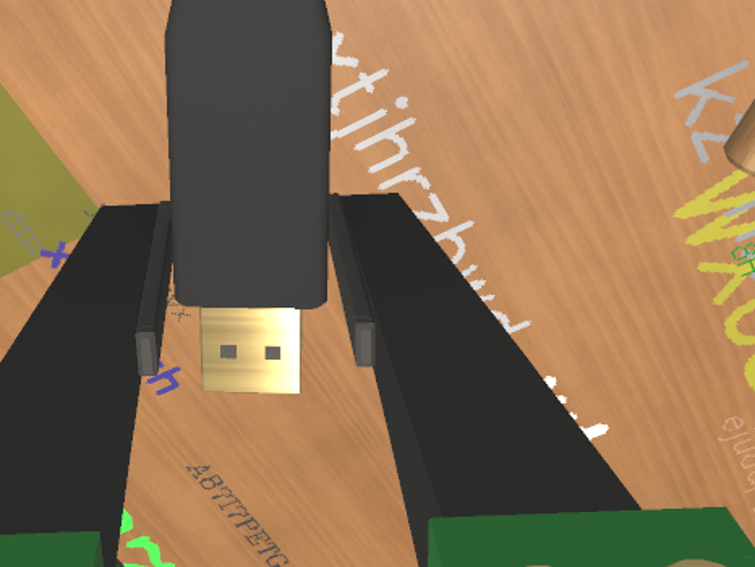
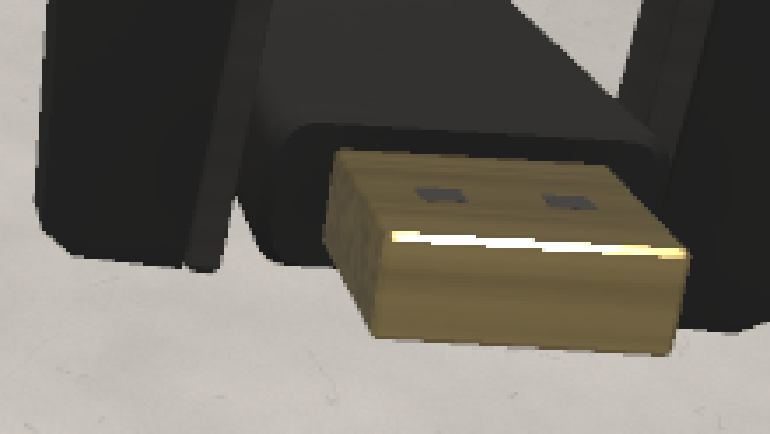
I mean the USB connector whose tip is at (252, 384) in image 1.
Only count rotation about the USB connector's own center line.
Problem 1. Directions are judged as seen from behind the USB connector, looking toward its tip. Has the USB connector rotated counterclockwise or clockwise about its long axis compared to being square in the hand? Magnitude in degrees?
Clockwise, 4 degrees

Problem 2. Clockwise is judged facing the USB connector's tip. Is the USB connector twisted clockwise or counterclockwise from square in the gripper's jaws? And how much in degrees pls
Counterclockwise, 4 degrees

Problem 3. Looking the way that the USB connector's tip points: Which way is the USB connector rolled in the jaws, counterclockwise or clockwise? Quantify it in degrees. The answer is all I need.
Clockwise, 4 degrees

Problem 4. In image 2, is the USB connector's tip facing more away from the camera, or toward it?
Toward
